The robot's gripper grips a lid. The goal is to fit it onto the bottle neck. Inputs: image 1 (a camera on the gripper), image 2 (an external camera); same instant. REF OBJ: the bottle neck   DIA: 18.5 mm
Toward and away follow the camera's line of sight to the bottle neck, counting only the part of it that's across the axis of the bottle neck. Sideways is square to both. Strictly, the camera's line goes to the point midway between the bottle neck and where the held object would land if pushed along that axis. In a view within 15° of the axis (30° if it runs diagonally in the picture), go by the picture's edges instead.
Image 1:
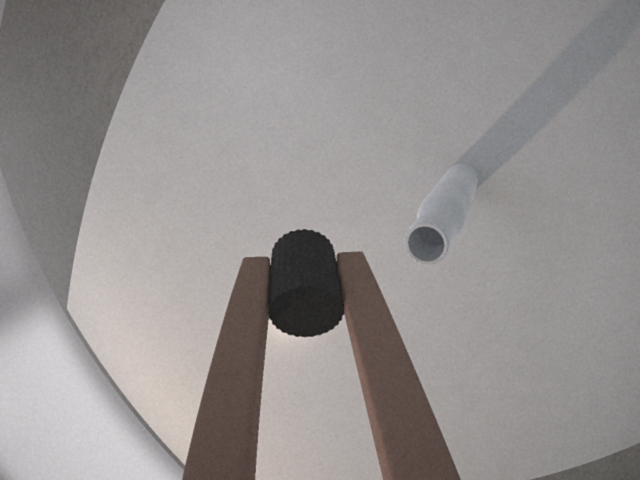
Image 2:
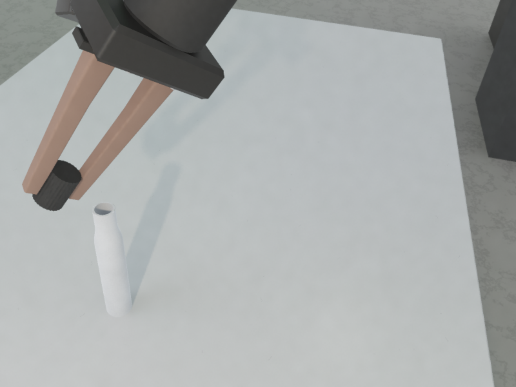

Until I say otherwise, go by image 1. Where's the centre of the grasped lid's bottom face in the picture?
(303, 255)
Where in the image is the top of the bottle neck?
(426, 244)
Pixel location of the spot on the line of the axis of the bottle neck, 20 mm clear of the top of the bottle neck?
(413, 265)
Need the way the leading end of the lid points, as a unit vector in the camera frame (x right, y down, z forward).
[-0.08, -0.56, 0.83]
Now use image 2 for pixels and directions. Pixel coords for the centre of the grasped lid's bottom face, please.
(47, 199)
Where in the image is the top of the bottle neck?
(103, 208)
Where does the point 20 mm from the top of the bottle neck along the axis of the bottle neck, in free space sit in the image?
(100, 189)
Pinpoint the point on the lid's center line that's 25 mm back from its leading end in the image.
(63, 176)
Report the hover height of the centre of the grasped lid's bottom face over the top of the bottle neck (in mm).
28.2 mm
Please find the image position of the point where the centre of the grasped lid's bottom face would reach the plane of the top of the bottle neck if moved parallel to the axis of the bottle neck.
(54, 226)
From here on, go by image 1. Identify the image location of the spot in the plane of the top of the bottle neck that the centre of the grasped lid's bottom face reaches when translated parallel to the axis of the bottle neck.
(335, 230)
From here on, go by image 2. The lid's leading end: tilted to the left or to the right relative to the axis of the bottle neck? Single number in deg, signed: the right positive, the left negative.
-34
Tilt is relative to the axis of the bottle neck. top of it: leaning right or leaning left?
right
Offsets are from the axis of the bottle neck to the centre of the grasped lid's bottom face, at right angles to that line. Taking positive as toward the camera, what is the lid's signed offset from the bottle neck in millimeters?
+10.0 mm
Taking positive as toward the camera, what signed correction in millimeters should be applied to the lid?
-10.0 mm
